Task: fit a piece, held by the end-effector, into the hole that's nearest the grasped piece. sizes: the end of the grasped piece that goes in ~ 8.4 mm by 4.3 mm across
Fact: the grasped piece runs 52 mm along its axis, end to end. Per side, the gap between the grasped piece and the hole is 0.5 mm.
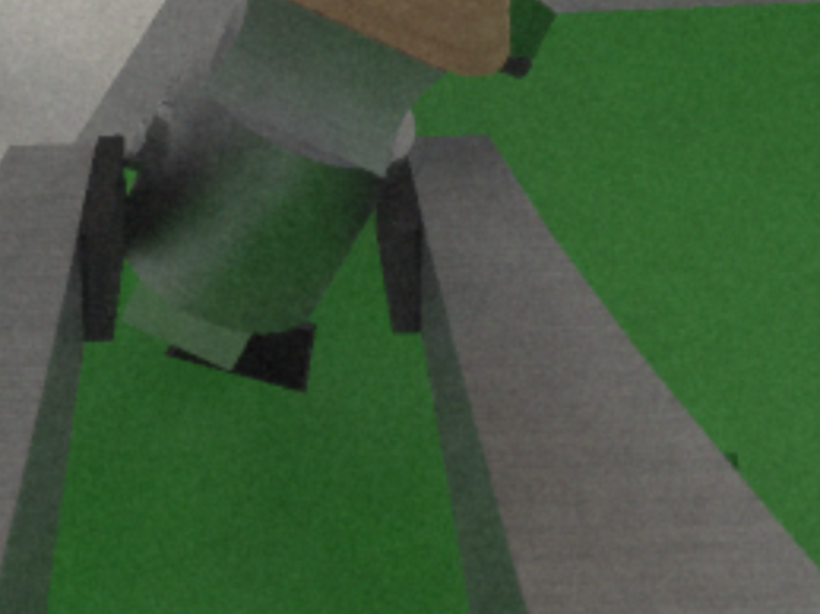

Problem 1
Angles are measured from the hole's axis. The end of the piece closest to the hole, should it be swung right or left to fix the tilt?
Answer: It should be swung right.
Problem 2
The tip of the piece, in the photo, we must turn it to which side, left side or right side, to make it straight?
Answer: right
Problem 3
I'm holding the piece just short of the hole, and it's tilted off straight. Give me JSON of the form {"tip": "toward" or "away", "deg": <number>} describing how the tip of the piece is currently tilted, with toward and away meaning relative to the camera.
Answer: {"tip": "away", "deg": 7}
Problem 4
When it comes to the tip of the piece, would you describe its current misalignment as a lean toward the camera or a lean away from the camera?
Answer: Away
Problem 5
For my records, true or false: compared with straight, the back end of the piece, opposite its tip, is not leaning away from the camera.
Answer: True
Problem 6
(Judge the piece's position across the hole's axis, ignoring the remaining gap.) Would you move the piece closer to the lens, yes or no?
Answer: No
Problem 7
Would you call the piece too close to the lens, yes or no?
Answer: Yes
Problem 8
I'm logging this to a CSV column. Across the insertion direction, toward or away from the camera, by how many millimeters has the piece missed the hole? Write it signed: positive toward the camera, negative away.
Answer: 1
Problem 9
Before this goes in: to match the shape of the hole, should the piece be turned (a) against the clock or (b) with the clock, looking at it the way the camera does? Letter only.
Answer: b
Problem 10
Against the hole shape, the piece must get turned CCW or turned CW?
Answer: CW
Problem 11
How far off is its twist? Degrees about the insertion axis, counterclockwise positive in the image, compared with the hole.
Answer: +5
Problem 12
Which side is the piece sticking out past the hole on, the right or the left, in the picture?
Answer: left
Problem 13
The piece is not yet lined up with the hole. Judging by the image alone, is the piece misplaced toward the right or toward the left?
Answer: Toward the left
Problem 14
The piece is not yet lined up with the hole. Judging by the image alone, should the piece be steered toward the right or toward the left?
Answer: Toward the right
